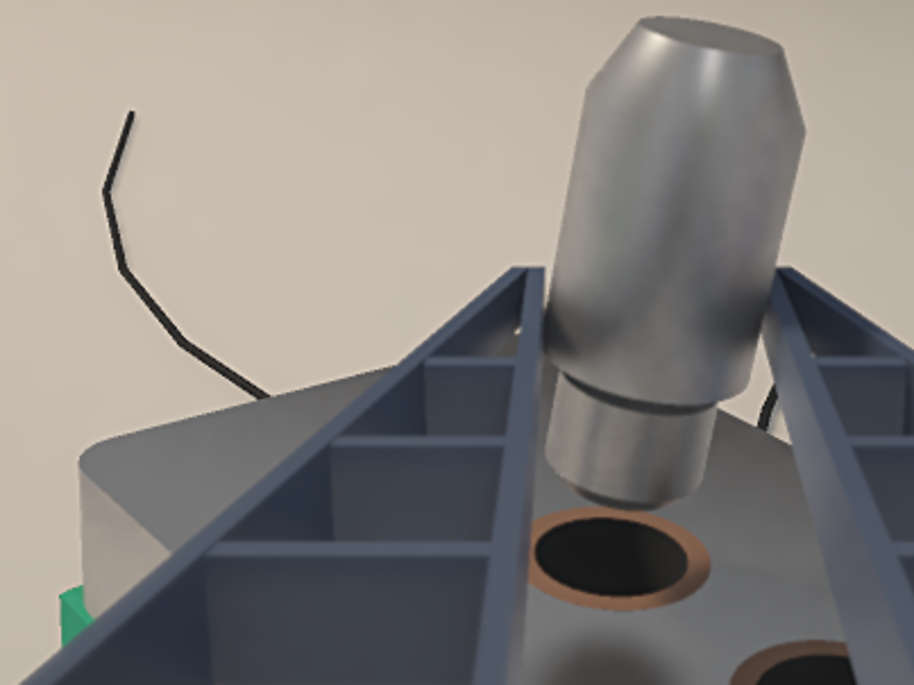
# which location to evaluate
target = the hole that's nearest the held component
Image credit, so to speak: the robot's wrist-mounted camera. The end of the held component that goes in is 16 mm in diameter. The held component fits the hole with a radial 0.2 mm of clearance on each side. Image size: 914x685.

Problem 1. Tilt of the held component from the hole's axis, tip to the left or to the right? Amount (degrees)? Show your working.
Tip at (619, 483)
30 mm back along its center line: (676, 203)
If it were straight, that would be at (642, 200)
The difference has a component of 33.8 px to the right
At about 10.55 px/mm, that's 33.8 / 10.55 = 3.2 mm
Its tail end leans asin(3.2 / 30) = 6° that way, so its tip points to the left
So: Left, 6 deg
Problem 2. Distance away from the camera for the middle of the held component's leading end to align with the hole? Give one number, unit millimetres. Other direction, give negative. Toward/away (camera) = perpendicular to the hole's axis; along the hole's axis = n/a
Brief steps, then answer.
Tip at (619, 483), hole at (611, 555)
Gap along the axis ≈ 10.9 mm
Pushed straight in, it lands at (611, 578)
Its miss has a component of 22.0 px nearer to the camera
Scale that way ≈ 4.96 px/mm
Offset = 22.0 / 4.96 = 4.4 mm
So: 4.4
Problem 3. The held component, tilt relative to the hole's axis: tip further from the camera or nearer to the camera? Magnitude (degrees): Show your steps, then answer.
Tip at (619, 483)
30 mm back along its center line: (676, 203)
If it were straight, that would be at (642, 200)
The difference has a component of 1.2 px further from the camera
At about 3.15 px/mm, that's 1.2 / 3.15 = 0.4 mm
Its tail end leans asin(0.4 / 30) = 1° that way, so its tip points nearer to the camera
So: Nearer, 1 deg
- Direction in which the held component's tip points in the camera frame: [-0.18, 0.93, 0.31]
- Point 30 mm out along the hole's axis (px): (633, 290)
